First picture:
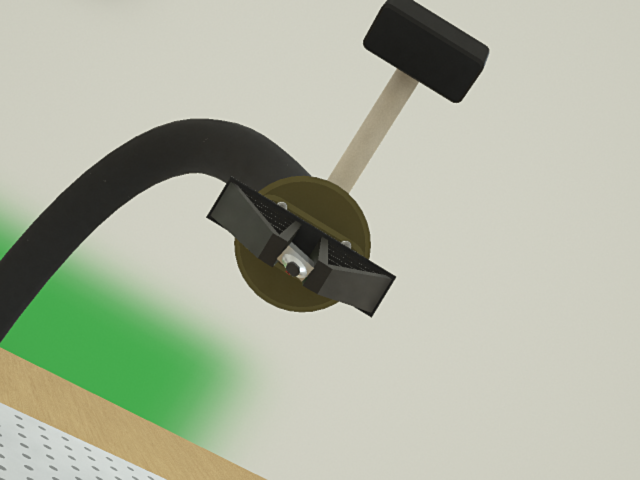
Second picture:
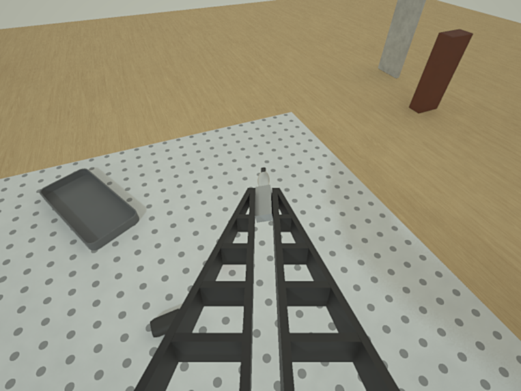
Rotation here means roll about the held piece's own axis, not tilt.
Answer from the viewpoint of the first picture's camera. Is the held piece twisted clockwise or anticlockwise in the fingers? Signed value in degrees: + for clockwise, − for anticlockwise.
11
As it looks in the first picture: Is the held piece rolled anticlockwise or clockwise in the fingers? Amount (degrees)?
clockwise, 11°
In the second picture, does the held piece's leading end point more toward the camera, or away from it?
away
